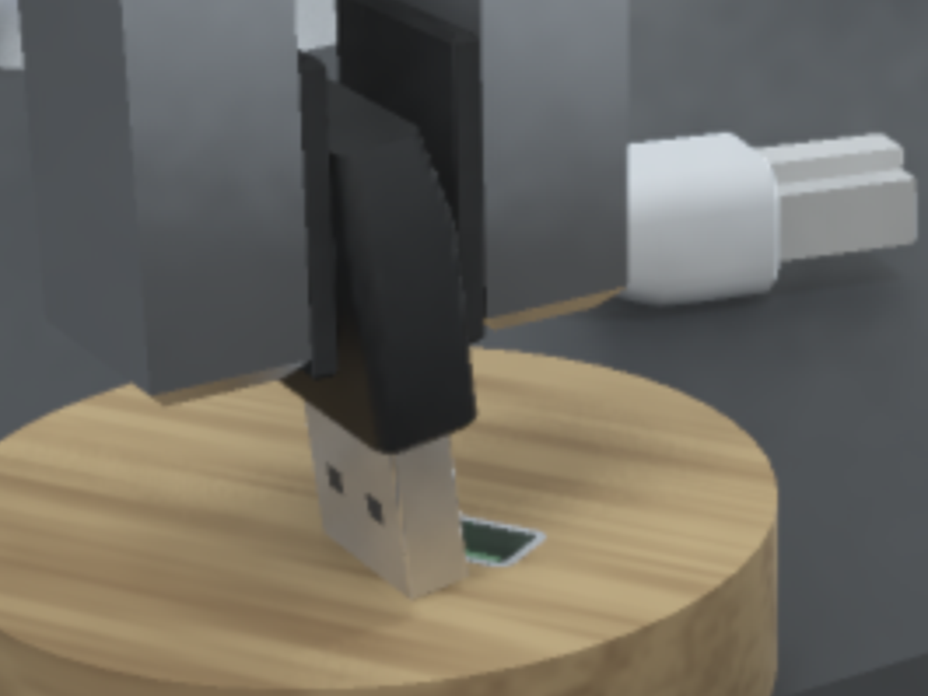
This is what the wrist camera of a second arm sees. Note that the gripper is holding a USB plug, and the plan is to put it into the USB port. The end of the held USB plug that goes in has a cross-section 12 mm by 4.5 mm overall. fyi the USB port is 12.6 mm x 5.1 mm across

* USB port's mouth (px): (441, 534)
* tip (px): (394, 556)
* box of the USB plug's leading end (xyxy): [322, 511, 470, 603]
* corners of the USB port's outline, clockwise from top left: (344, 532), (383, 504), (539, 536), (503, 564)
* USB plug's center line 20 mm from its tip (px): (357, 288)
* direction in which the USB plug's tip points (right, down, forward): [0.07, 0.85, 0.51]
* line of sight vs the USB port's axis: 66°
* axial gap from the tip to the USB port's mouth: 0.7 mm
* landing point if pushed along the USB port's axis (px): (395, 565)
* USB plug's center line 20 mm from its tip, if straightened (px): (378, 274)

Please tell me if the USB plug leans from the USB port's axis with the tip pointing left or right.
right

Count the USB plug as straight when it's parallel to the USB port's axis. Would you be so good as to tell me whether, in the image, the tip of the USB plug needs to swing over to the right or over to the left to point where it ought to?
It needs to swing 4° over to the left.

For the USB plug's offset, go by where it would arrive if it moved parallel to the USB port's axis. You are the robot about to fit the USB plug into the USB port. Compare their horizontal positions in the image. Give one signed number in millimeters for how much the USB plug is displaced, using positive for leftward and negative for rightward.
+3.3 mm

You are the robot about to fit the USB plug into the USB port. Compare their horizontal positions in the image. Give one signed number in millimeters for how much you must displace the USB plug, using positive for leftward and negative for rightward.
-3.3 mm

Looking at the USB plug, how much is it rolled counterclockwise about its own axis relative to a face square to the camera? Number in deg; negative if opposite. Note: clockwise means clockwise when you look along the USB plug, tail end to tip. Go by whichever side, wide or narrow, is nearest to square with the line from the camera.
26

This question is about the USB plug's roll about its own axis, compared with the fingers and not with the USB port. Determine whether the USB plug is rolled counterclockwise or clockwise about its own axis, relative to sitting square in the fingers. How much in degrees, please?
0°

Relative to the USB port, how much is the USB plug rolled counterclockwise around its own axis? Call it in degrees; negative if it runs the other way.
-29

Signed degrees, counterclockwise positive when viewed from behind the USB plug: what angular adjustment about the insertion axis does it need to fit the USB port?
+29

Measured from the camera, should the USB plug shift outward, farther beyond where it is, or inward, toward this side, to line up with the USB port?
Outward

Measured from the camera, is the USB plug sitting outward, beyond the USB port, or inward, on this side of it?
Inward

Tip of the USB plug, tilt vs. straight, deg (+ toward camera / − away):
-6°

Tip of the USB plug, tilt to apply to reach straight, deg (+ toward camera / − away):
6°
